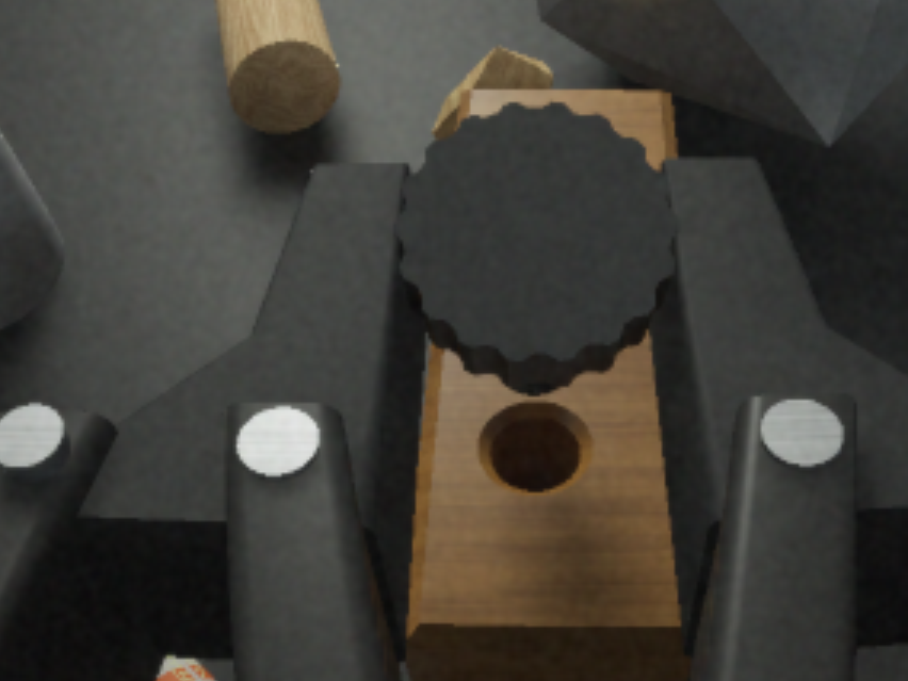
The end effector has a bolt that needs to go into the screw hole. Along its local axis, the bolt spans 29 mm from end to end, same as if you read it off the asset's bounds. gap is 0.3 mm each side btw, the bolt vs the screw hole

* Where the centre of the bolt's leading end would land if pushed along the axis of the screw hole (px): (535, 412)
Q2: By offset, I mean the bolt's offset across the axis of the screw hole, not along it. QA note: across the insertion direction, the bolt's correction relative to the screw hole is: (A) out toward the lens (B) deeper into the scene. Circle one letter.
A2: A
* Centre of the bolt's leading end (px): (533, 356)
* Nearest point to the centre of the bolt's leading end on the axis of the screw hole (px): (533, 391)
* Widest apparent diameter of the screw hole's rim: 92 px
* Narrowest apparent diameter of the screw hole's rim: 75 px
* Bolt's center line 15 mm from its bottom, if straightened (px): (531, 238)
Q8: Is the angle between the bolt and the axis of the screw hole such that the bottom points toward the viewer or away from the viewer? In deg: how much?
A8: Away, 22°
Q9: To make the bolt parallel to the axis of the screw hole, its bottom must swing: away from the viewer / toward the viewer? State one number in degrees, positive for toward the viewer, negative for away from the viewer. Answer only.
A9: 22
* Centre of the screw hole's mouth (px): (535, 446)
